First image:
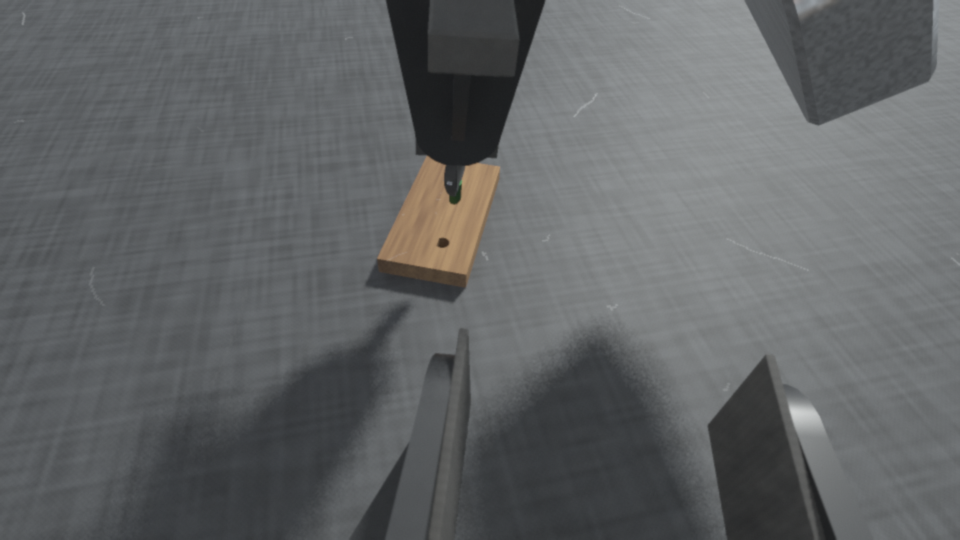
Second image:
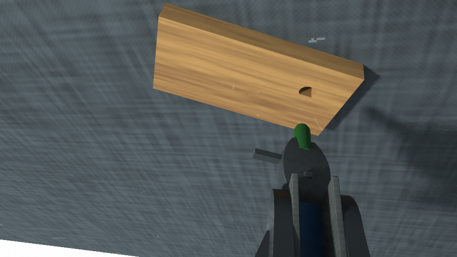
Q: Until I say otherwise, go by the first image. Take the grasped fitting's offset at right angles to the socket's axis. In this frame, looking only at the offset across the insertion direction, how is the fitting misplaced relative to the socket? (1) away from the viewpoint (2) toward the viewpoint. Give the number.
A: 1
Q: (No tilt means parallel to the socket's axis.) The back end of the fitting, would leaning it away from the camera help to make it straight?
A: Yes
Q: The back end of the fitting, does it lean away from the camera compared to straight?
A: No
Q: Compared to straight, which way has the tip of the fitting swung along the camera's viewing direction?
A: Away from the camera
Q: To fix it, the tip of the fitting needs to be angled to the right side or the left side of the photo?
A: It needs to be angled to the right side.
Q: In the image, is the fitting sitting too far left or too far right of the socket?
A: Right
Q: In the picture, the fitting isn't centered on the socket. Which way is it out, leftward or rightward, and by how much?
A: Rightward, 4 mm
